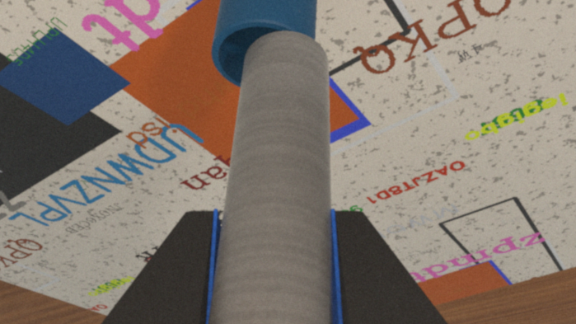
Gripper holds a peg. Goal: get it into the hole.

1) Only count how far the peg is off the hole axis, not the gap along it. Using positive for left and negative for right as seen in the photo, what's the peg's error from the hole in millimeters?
-5.5 mm
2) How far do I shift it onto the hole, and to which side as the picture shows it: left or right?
5.5 mm to the left
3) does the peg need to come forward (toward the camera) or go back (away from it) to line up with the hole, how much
back, 1.9 mm
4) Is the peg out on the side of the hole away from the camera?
No
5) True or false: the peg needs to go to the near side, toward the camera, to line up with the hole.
False
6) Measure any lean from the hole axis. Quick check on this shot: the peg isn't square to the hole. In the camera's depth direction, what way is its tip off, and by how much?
Away from the camera, 7°
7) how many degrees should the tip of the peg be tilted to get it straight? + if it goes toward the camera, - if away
+7°
